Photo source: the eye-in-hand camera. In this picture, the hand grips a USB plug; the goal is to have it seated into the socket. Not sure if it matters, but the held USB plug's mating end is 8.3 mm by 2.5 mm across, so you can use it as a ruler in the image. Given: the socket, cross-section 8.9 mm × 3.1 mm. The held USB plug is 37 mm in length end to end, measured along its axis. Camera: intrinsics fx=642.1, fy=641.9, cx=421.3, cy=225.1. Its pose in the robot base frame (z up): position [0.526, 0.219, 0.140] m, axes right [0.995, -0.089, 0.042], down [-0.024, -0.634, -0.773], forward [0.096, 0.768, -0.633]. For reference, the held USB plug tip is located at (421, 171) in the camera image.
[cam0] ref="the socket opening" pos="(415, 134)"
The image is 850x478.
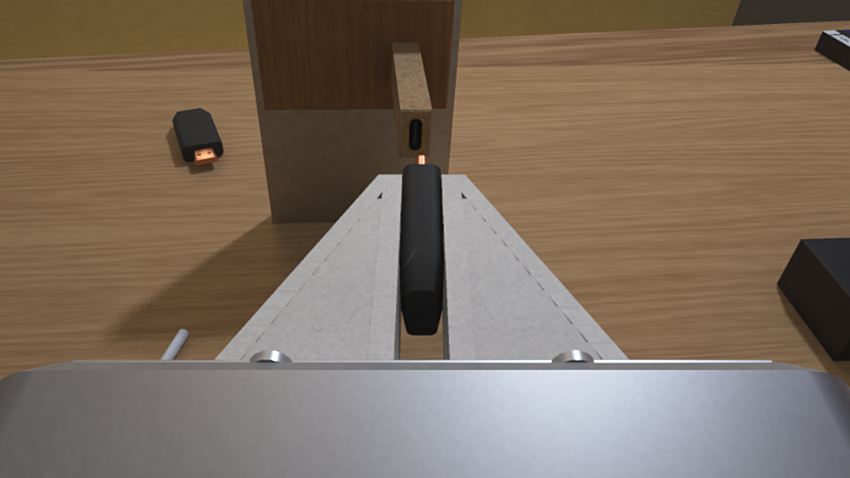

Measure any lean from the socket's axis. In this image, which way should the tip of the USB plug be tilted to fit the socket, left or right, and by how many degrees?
Left, 5 degrees
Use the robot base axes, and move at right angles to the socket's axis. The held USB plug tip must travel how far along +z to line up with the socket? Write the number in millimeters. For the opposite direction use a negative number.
-7.9
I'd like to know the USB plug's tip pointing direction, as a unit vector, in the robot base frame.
[0.09, 1.00, 0.05]
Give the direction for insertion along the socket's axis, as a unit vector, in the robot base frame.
[0.00, 1.00, 0.00]
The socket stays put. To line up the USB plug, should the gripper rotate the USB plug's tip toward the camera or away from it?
Rotate the tip 2° away from the camera.
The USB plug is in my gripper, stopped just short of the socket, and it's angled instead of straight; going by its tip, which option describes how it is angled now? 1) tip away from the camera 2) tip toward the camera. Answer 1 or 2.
2
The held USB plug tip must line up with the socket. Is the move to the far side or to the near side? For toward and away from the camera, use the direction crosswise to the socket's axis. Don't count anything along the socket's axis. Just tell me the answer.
Far side
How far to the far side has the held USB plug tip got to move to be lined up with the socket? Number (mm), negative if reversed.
7.9
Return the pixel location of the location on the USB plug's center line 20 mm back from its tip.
(421, 241)
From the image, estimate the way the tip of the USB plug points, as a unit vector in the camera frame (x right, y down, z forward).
[0.00, -0.67, 0.74]
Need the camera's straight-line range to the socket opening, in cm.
15.5 cm
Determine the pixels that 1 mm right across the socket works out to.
4.2
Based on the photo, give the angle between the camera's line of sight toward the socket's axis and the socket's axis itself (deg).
32
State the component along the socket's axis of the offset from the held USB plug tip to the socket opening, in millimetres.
26.8
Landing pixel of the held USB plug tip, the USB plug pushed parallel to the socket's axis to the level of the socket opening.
(411, 105)
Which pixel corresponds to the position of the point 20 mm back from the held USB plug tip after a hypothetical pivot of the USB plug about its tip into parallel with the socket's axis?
(432, 236)
